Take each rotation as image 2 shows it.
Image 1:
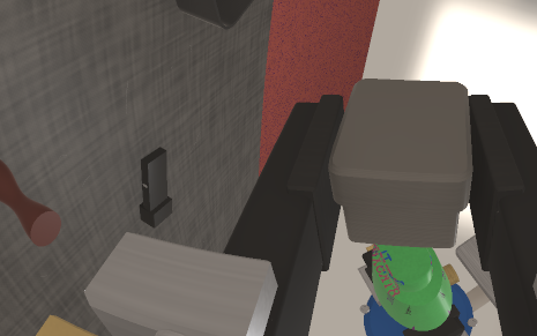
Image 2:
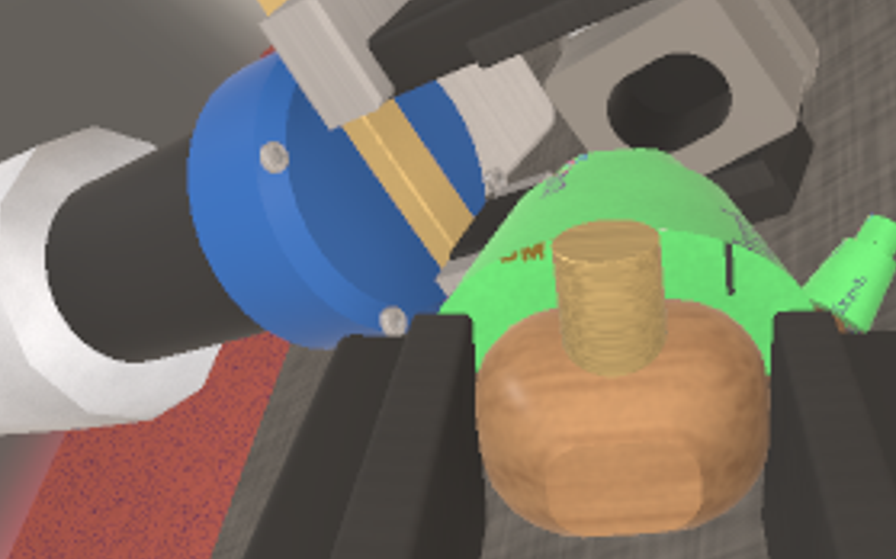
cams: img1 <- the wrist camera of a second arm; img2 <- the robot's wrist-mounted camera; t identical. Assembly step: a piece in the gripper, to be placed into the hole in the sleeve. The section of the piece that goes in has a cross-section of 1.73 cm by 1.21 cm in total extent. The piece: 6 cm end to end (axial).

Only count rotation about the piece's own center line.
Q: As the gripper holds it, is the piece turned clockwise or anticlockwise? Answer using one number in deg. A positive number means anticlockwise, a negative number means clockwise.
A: 4
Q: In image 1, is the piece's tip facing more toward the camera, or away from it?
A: toward
